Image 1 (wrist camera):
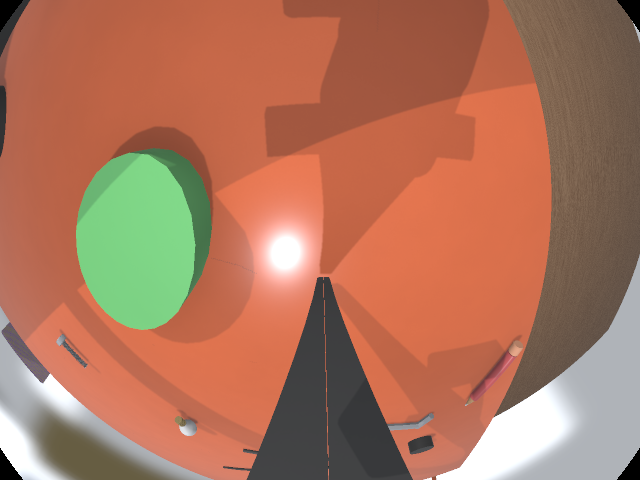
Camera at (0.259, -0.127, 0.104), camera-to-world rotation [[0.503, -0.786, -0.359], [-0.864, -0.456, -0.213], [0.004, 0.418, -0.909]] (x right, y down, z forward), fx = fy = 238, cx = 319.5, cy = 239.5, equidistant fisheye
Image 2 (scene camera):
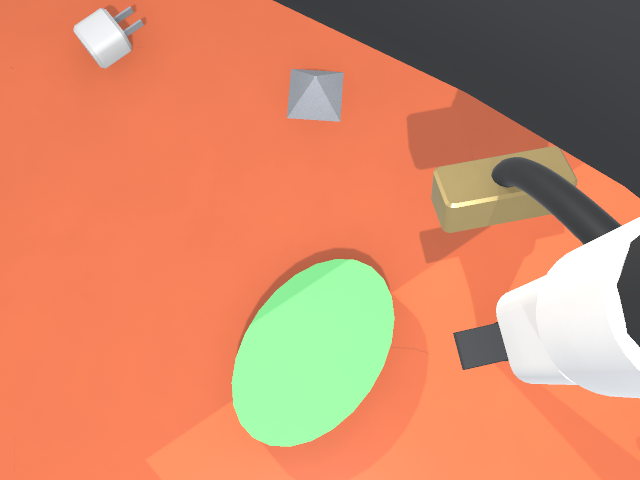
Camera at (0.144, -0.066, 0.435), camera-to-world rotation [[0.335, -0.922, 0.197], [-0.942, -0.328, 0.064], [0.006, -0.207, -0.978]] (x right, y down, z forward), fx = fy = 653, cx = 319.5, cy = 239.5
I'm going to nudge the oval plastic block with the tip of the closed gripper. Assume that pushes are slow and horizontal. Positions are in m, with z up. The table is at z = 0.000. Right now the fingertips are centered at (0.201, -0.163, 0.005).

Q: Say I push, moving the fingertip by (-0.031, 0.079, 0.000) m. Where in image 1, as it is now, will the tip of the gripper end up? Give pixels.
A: (170, 256)

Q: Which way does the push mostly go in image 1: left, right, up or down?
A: left

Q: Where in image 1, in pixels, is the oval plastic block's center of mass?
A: (131, 253)

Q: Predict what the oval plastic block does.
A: It slides along with almost no turn.

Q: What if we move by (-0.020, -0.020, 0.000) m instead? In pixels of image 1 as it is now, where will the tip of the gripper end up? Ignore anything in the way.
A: (336, 319)

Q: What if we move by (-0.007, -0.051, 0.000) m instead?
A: (391, 321)

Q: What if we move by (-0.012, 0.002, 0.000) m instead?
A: (307, 294)

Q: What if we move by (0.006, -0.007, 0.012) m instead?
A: (344, 292)
